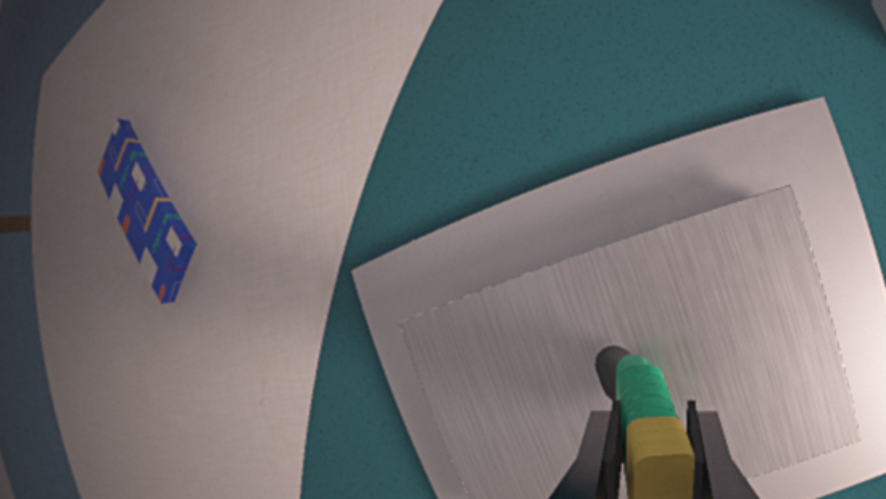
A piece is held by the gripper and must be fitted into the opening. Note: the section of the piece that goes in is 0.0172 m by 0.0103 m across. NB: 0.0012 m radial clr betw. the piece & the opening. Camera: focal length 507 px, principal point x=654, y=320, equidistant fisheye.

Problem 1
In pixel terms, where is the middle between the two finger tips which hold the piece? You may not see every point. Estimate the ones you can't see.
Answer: x=654, y=428
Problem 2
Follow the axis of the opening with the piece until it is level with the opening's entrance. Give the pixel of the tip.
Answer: x=631, y=370
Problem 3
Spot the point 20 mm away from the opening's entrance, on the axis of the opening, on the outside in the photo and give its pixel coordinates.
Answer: x=609, y=391
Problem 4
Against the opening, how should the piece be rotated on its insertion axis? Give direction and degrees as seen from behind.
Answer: Anticlockwise 19°
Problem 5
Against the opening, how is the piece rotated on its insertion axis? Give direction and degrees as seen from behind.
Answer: Clockwise 19°
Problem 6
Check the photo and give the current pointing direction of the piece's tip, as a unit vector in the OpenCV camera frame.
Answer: [-0.16, -0.38, 0.91]
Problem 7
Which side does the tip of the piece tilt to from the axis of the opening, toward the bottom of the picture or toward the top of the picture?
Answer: Up
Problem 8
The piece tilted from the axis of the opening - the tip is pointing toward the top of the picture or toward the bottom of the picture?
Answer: Up
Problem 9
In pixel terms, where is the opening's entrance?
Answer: x=617, y=374
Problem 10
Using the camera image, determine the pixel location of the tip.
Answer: x=631, y=372
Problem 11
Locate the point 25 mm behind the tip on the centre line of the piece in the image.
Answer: x=641, y=415
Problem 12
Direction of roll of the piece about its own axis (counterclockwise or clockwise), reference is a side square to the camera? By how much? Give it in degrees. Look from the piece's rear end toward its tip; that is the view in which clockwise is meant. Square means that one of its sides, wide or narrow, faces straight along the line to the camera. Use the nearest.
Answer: 13 degrees clockwise
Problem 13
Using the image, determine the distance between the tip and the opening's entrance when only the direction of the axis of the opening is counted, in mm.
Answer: 2.8
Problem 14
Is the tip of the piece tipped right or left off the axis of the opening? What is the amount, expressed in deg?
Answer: 12 degrees left
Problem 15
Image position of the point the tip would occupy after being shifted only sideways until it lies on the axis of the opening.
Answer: x=616, y=376
